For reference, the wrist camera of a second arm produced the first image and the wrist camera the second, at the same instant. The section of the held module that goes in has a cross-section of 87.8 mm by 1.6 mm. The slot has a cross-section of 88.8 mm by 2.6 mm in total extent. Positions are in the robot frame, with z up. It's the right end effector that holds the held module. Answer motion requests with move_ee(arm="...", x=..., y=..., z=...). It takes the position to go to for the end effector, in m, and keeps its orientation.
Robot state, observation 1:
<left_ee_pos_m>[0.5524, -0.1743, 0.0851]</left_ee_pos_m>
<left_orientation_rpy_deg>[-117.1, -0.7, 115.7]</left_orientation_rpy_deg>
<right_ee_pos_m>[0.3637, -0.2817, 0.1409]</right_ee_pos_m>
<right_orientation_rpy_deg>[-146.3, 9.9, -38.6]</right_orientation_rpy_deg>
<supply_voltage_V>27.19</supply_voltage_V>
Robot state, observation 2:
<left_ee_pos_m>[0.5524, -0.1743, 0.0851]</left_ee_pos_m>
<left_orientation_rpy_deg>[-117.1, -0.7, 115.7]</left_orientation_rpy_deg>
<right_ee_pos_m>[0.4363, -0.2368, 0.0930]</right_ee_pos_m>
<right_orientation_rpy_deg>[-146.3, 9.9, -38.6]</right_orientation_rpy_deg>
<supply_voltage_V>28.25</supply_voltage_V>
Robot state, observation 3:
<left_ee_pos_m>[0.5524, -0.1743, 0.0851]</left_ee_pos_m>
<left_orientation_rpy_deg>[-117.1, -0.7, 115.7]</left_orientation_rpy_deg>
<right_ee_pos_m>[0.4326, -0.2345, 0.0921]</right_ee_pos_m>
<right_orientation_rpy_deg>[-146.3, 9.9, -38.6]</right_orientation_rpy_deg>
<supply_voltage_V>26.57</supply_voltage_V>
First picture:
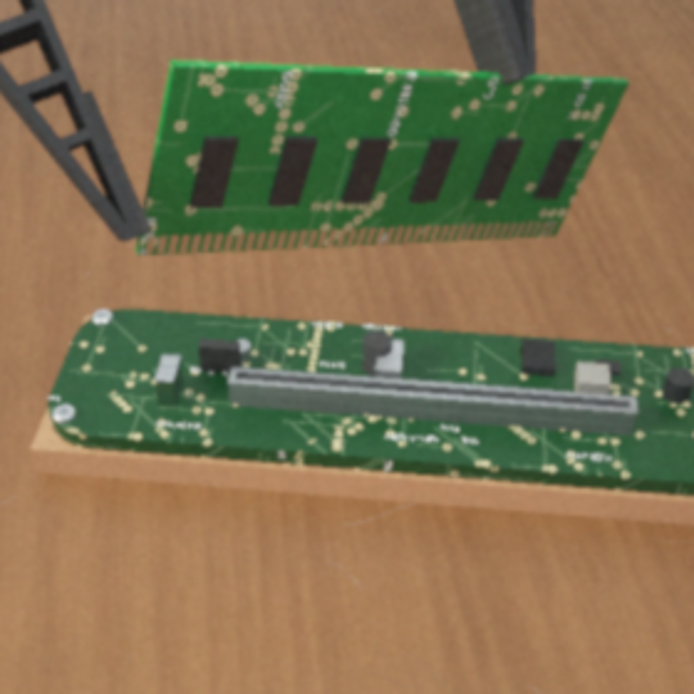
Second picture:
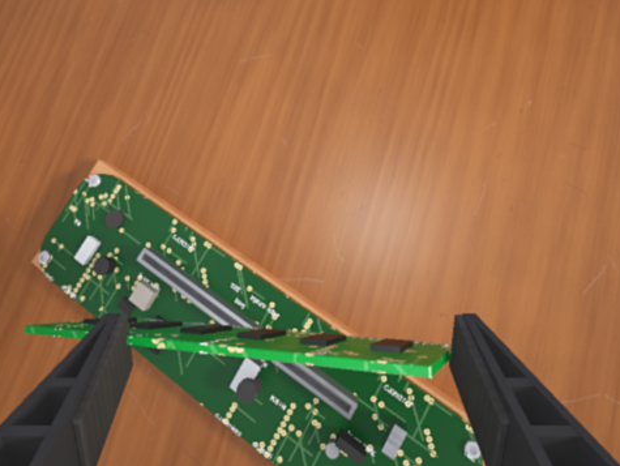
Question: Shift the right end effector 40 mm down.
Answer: move_ee(arm="right", x=0.4326, y=-0.2345, z=0.0521)
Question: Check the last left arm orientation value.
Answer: [-117.1, -0.7, 115.7]
